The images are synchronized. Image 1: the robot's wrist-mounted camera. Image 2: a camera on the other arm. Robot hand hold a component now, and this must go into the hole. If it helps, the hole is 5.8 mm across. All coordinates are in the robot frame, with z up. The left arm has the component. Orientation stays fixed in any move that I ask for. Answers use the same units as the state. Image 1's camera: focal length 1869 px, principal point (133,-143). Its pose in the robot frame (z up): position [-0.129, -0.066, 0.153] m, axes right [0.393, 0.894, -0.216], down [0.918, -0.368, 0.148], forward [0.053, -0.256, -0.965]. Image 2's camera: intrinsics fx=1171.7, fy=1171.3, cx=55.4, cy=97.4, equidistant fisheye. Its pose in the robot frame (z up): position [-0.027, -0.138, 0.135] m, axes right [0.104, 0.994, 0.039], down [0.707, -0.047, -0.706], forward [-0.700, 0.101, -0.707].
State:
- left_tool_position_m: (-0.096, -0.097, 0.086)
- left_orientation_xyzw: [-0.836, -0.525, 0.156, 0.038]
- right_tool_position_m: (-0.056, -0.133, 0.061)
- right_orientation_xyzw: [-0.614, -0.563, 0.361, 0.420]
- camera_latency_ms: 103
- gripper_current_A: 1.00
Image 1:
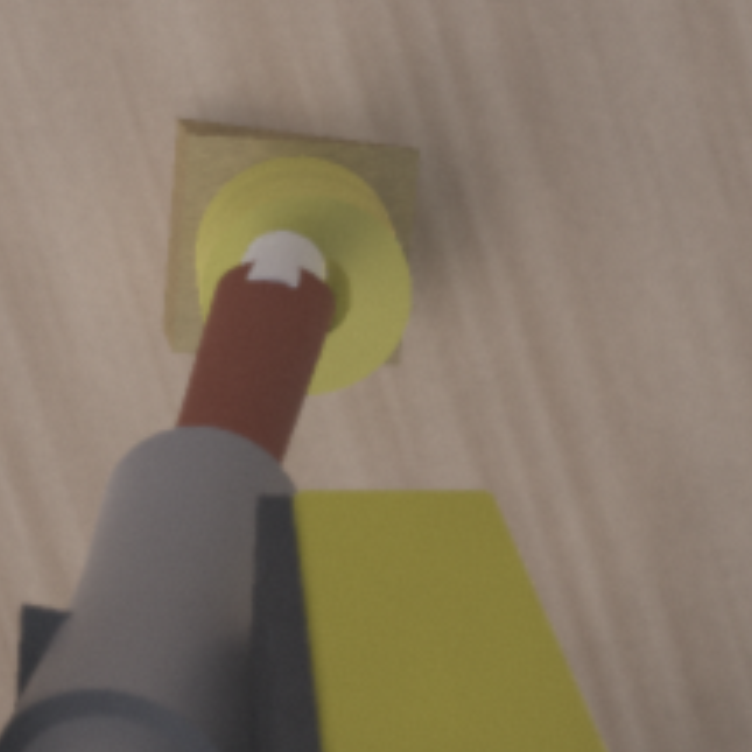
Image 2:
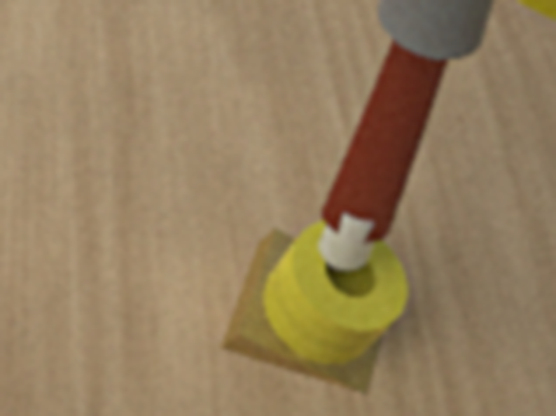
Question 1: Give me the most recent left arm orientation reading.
[-0.836, -0.525, 0.156, 0.038]
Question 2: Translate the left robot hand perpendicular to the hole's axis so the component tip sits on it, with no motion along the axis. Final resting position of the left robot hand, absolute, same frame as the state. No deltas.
(-0.094, -0.097, 0.086)
